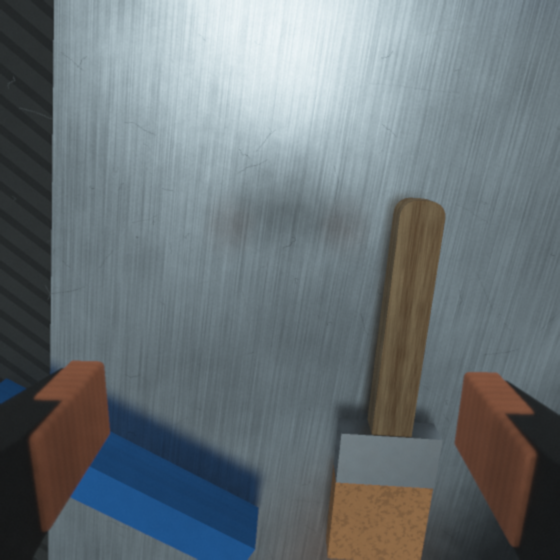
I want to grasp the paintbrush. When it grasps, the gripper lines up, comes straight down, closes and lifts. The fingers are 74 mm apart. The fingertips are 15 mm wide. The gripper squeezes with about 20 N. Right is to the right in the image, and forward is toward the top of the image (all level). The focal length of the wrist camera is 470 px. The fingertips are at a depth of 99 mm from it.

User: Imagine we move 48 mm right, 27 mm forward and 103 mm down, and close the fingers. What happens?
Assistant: It's held firmly, and lifts cleanly.

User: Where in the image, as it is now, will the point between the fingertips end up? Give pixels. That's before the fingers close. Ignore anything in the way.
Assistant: (404, 213)

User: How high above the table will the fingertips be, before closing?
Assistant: 7 mm

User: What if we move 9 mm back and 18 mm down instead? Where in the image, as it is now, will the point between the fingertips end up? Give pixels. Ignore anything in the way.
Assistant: (283, 398)

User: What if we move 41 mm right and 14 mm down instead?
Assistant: (455, 374)

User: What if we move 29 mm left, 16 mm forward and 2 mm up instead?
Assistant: (135, 336)
